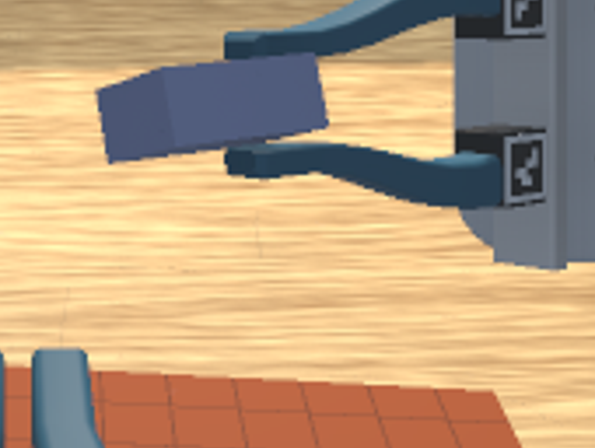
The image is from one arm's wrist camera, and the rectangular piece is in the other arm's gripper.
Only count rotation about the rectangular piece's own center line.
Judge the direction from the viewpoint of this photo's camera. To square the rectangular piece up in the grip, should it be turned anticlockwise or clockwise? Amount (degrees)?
Clockwise, 13 degrees
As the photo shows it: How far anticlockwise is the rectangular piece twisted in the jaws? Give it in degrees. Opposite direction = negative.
13
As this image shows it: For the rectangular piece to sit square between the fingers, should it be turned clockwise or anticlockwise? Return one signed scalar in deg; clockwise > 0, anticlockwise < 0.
13
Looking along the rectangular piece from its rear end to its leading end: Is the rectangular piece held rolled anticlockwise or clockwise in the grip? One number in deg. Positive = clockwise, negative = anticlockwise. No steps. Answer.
13
